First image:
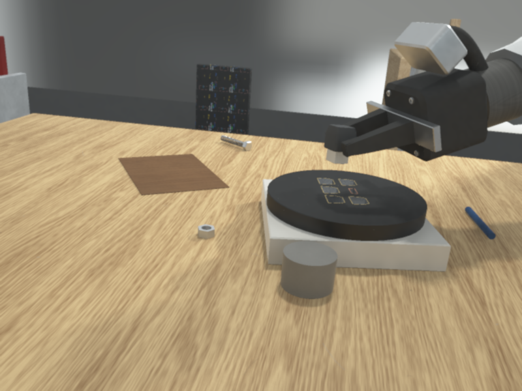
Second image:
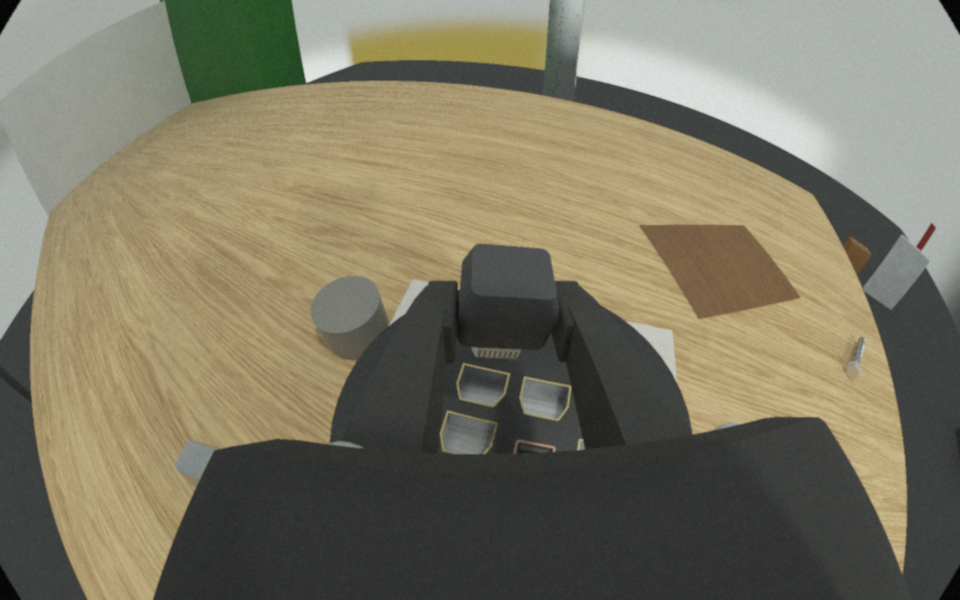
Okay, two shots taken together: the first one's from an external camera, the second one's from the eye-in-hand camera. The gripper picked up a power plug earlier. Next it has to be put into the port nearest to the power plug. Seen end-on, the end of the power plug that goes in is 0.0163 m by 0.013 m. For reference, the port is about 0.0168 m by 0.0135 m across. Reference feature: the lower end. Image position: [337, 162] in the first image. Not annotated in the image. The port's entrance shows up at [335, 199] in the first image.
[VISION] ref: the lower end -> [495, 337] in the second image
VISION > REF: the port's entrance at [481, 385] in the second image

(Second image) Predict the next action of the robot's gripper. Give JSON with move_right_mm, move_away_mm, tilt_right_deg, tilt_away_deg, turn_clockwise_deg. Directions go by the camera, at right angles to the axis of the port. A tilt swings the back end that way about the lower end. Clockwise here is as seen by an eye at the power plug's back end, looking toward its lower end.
{"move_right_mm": -3.9, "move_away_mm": -0.3, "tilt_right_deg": -6, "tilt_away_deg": 3, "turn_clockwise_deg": 15}
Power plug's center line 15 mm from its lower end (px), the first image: [339, 143]
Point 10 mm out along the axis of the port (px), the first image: [336, 187]
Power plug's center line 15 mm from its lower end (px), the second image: [503, 307]
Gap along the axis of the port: 3.1 cm
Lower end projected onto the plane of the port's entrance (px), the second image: [492, 385]
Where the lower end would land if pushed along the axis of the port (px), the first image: [333, 197]
